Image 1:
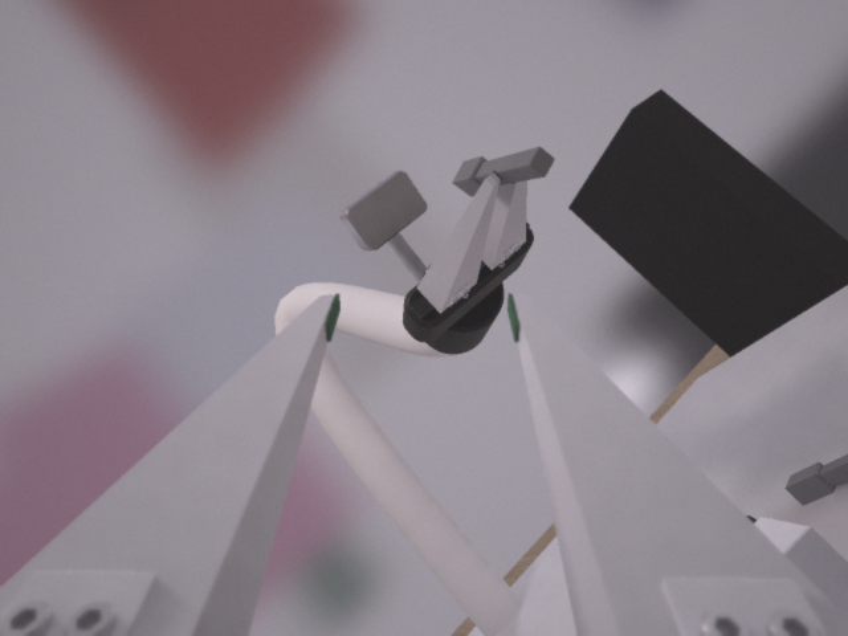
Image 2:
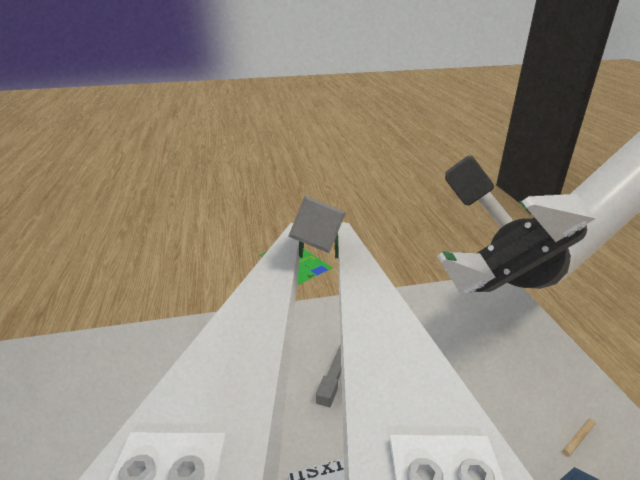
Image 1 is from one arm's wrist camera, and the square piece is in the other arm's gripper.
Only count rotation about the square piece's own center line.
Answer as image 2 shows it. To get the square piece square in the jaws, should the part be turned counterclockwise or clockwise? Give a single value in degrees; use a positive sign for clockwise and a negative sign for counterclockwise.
-22.4

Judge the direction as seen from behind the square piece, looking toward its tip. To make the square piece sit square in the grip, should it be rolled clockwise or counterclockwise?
counterclockwise

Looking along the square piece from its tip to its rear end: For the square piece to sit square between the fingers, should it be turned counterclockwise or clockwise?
clockwise
